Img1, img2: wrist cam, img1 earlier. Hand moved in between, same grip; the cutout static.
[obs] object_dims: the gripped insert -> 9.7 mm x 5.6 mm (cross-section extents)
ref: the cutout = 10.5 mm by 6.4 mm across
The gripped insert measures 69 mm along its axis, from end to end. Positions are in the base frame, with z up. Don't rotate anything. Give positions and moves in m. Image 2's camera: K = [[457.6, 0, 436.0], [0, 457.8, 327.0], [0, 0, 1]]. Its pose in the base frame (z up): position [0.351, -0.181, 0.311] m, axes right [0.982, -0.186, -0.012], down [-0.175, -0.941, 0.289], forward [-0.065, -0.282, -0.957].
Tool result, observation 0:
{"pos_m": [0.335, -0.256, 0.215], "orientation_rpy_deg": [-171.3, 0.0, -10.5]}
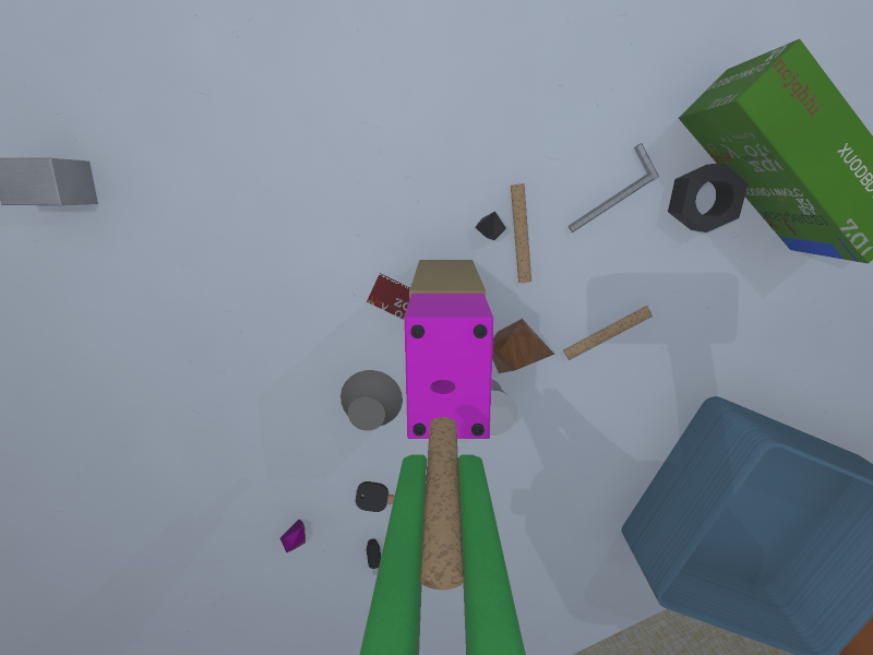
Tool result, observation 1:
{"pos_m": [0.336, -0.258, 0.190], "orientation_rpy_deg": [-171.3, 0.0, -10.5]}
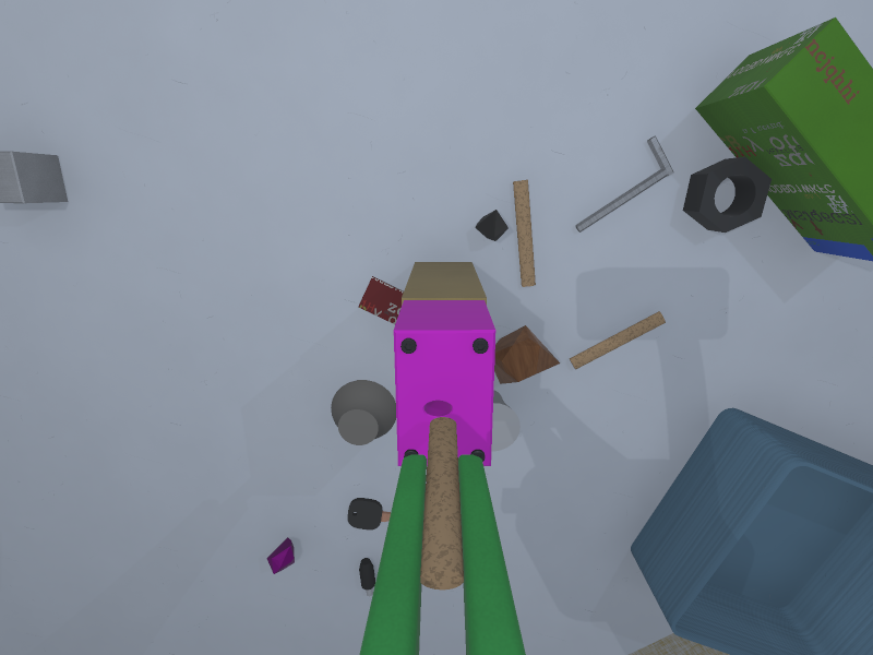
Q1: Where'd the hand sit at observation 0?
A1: [0.335, -0.256, 0.215]
